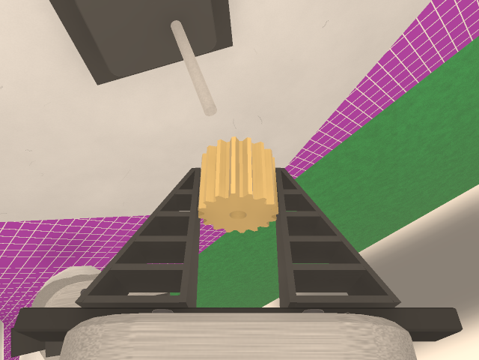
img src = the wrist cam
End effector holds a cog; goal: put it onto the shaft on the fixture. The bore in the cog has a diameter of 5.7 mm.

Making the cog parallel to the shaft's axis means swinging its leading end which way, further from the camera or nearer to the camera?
Nearer
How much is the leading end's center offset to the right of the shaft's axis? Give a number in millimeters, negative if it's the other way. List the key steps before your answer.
Leading end at (238, 161), shaft at (210, 111)
Gap along the axis ≈ 29.5 mm
Pushed straight on, it lands at (214, 105)
Its miss has a component of 6.0 px to the right
Scale that way ≈ 2.42 px/mm
Offset = 6.0 / 2.42 = 2.5 mm
So: 2.5
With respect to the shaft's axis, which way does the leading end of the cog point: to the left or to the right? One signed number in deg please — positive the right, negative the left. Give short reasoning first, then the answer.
Leading end at (238, 161)
20 mm back along its center line: (238, 208)
If it were straight, that would be at (257, 206)
The difference has a component of 18.1 px to the left
At about 2.96 px/mm, that's 18.1 / 2.96 = 6.1 mm
Its back end leans asin(6.1 / 20) = 18° that way, so its leading end points to the right
So: 18
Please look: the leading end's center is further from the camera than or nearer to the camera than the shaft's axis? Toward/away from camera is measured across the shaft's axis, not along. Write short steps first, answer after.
Leading end at (238, 161), shaft at (210, 111)
Gap along the axis ≈ 29.5 mm
Pushed straight on, it lands at (214, 105)
Its miss has a component of 4.2 px nearer to the camera
Scale that way ≈ 1.67 px/mm
Offset = 4.2 / 1.67 = 2.5 mm
So: Nearer
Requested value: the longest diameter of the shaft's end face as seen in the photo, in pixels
13
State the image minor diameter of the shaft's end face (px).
9
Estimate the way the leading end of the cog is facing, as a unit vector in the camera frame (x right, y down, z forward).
[0.00, -0.83, 0.56]
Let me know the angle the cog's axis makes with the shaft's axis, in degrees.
19
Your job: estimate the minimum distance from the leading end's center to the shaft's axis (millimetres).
3.5
